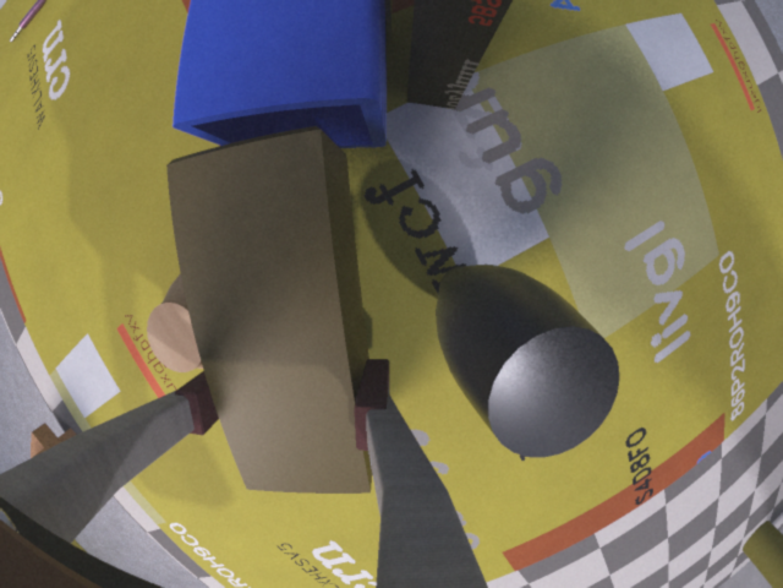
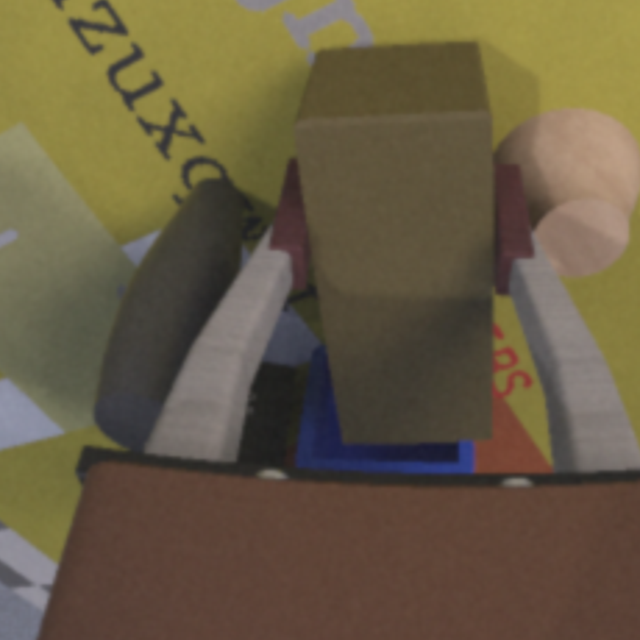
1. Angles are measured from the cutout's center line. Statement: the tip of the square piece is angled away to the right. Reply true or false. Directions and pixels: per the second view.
true
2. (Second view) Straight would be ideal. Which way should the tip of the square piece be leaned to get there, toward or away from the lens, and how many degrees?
Away from the lens, 2.5°
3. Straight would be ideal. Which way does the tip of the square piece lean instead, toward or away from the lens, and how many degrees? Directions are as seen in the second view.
Toward the lens, 2.5°
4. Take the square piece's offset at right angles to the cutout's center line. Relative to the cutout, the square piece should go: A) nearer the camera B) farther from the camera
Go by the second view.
A
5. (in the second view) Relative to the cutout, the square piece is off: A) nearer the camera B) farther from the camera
B
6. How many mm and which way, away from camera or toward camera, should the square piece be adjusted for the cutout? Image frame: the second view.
2 mm toward the camera.
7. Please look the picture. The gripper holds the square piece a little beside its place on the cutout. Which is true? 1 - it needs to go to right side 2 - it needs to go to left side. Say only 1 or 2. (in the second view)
2
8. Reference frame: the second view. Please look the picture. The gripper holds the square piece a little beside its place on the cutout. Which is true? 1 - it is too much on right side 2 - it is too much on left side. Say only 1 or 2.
1
